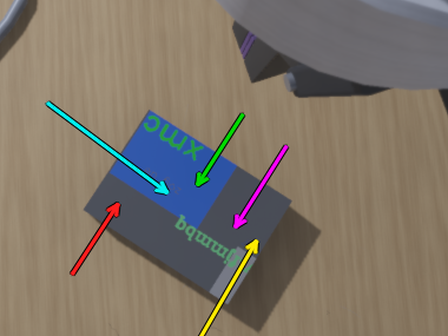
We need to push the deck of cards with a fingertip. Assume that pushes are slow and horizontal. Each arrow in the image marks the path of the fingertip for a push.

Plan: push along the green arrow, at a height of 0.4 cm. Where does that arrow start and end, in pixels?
From (242, 115) to (198, 184)

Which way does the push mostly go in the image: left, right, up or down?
down

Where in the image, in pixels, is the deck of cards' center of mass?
(186, 206)

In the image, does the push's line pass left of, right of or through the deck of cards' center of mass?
Through it

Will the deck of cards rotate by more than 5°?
No.
